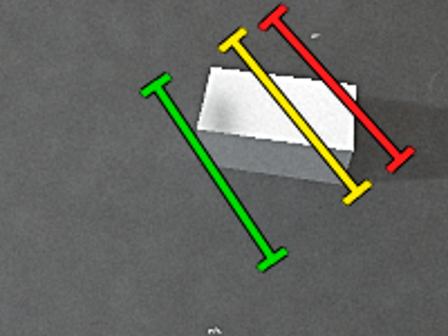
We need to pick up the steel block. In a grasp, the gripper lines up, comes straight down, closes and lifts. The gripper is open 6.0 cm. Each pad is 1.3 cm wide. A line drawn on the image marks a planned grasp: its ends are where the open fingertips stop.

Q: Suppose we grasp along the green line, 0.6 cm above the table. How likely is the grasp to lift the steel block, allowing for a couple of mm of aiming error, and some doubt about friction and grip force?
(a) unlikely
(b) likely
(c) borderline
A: a
